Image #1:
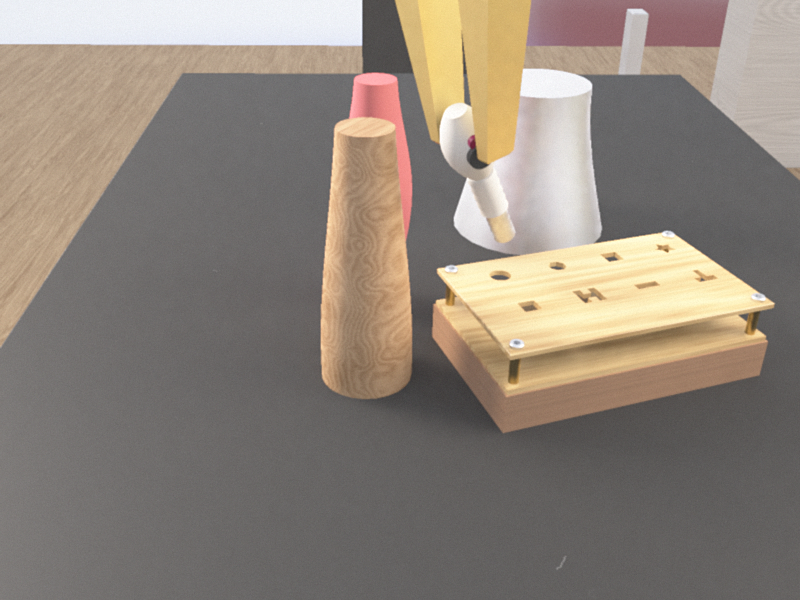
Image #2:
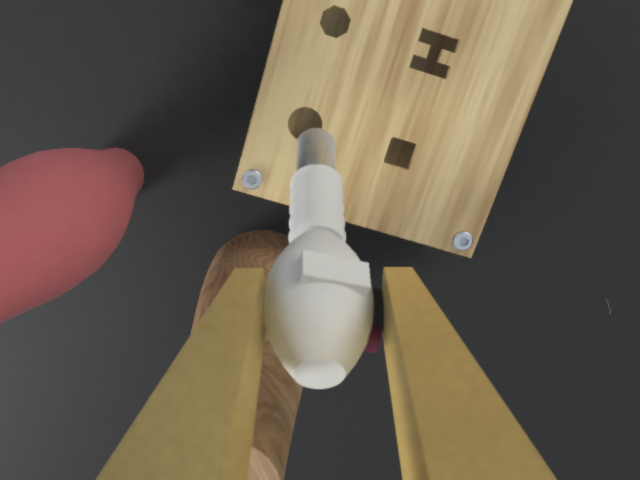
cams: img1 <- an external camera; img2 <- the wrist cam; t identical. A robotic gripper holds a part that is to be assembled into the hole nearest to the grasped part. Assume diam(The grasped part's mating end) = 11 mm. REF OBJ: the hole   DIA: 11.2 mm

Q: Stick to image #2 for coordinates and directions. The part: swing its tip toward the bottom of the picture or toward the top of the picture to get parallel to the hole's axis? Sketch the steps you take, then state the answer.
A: Tip at x=315, y=143
50 mm back along its center line: x=317, y=271
If it were straight, that would be at x=318, y=179
The difference has a component of 98.8 px toward the bottom of the picture
At about 4.35 px/mm, that's 98.8 / 4.35 = 22.7 mm
Its tail end leans asin(22.7 / 50) = 27° that way, so its tip points toward the top of the picture
=> down

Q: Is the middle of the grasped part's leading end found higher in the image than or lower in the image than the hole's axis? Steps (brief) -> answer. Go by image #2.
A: Tip at x=315, y=143, hole at x=305, y=124
Gap along the axis ≈ 24.6 mm
Pushed straight in, it lands at x=314, y=131
Its miss has a component of 6.9 px toward the bottom of the picture
Scale that way ≈ 3.11 px/mm
Offset = 6.9 / 3.11 = 2.2 mm
=> lower

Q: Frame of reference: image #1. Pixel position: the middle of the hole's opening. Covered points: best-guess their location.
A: x=500, y=275

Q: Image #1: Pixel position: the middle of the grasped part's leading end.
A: x=504, y=235

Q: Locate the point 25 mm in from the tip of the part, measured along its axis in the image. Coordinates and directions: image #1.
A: x=490, y=198

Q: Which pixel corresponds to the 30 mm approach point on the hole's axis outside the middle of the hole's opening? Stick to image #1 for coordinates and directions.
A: x=504, y=221

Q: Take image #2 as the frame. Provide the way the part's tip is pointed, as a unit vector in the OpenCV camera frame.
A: [-0.01, -0.70, 0.71]

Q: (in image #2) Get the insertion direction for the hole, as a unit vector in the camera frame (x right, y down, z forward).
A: [-0.02, -0.30, 0.95]

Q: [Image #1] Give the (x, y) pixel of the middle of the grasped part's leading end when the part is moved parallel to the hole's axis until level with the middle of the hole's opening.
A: x=501, y=279

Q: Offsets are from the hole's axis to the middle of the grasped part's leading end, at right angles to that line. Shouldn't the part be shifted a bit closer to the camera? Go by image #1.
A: No

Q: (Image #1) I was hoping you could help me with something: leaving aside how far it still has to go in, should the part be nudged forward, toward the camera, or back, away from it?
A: back
